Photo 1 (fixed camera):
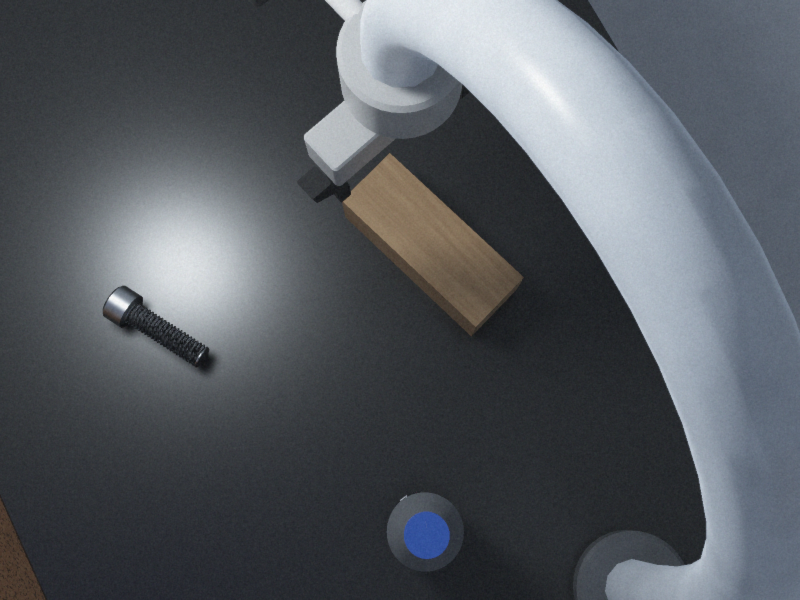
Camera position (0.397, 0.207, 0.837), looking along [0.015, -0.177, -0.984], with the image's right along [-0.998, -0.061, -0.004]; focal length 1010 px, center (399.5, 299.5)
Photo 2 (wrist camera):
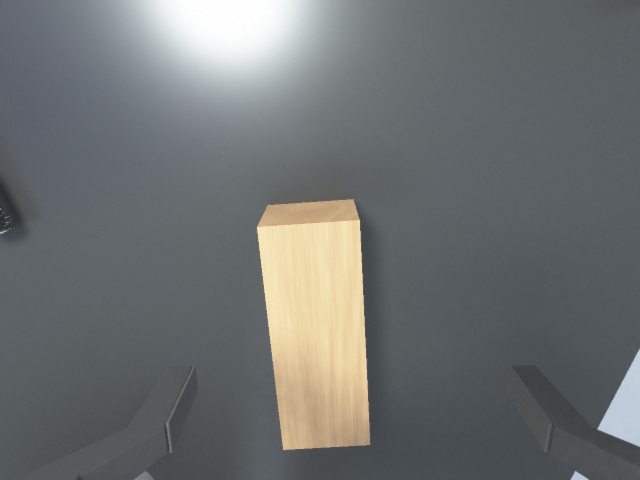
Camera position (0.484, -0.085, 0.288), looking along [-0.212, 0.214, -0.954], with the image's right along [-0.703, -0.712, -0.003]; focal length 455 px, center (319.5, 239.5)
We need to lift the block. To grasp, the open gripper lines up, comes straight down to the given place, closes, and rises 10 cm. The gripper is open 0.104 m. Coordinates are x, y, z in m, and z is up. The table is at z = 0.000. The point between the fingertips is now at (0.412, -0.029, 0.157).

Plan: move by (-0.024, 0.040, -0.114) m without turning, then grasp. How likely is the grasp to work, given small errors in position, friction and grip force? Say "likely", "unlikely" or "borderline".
likely

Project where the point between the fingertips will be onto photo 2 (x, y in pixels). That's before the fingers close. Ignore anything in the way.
(318, 331)

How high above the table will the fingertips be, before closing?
0.043 m
